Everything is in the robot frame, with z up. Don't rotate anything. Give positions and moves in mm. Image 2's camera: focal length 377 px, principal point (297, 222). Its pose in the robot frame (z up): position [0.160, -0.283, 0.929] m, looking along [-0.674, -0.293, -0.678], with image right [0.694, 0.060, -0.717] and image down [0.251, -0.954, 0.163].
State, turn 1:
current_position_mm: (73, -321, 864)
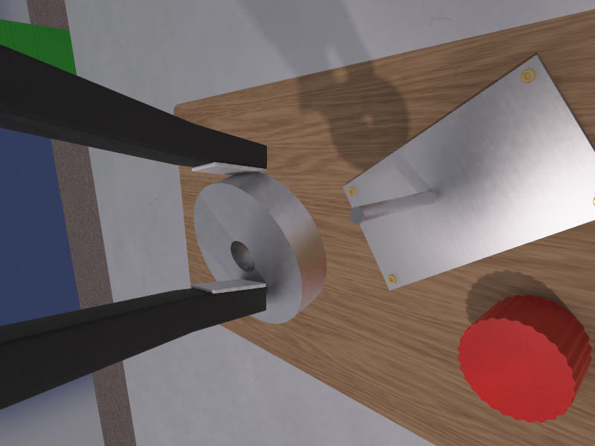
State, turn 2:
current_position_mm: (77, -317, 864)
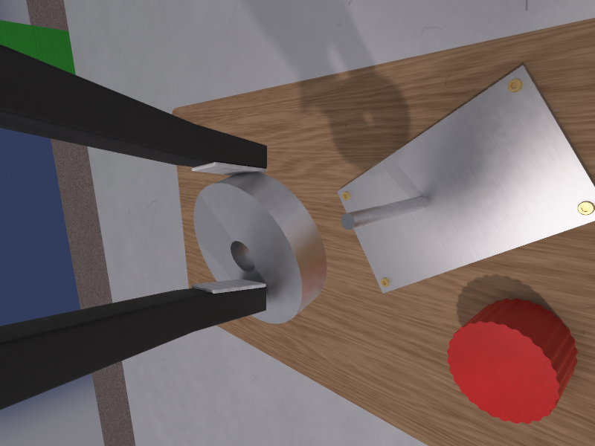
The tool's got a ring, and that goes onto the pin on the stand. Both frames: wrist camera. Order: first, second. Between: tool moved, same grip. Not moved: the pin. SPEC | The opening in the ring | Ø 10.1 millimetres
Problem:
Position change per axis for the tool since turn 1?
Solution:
(4, 4, 0)
